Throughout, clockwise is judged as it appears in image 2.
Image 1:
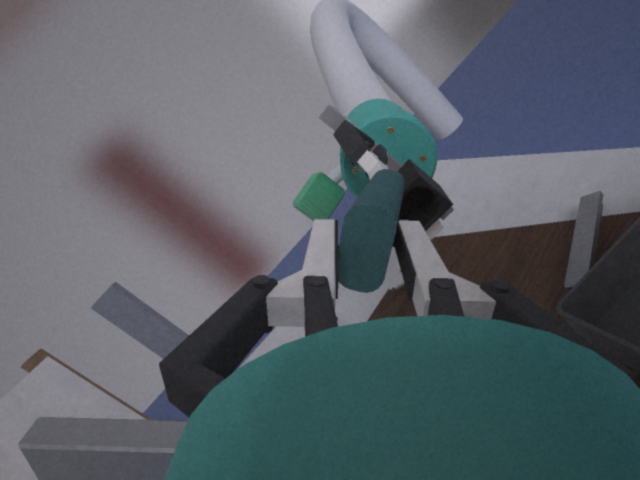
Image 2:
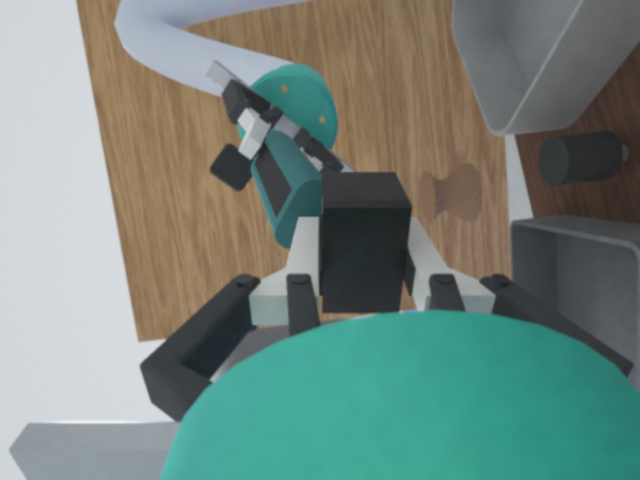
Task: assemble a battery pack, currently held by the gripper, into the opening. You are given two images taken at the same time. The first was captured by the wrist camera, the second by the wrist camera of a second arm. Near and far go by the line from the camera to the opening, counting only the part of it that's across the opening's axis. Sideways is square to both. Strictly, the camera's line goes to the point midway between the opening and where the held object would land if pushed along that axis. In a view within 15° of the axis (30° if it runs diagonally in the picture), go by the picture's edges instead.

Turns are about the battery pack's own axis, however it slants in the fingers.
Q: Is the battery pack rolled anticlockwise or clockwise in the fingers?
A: anticlockwise
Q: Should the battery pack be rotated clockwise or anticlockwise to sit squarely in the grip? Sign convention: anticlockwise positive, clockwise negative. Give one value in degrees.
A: -8.8
